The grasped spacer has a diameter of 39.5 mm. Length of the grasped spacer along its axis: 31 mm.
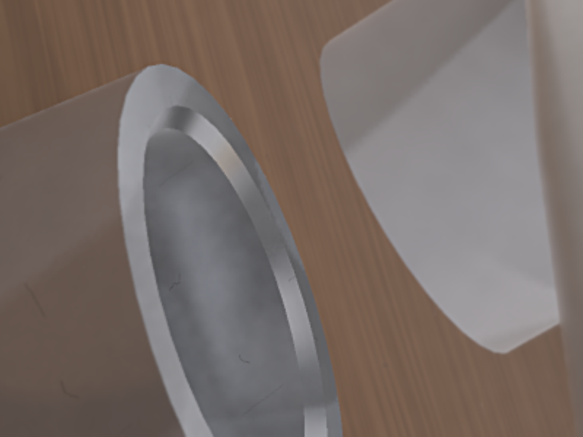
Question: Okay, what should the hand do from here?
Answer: Tilt the grasped spacer's tail end 9° toward the bottom of the picture and 6° further from the camera, pivoting on its leading end. Move the grasped spacer 4.4 mm toward the bottom of the picture and 5.8 mm nearer to the camera. Then slide it straight in.

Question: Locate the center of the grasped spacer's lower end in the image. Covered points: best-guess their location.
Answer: (421, 188)

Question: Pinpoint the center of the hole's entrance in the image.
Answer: (241, 298)

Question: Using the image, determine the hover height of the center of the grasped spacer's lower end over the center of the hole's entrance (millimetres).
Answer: 22.5

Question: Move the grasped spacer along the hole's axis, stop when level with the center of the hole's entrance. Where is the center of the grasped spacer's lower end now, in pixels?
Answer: (244, 255)

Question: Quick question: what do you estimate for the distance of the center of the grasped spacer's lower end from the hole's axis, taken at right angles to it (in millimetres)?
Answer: 7.3

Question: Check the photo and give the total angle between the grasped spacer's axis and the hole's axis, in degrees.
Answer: 11
